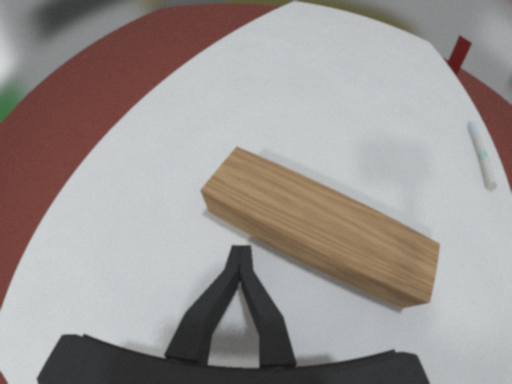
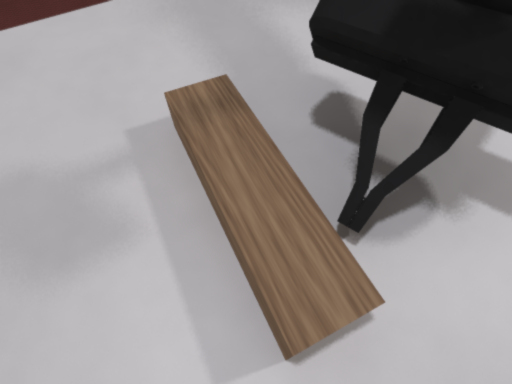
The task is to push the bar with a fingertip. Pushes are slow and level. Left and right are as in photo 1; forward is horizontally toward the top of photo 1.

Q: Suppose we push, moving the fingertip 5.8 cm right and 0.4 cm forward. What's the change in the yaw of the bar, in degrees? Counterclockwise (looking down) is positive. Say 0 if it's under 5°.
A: 0

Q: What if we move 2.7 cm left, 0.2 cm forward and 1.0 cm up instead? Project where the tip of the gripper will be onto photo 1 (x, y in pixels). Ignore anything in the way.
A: [197, 245]
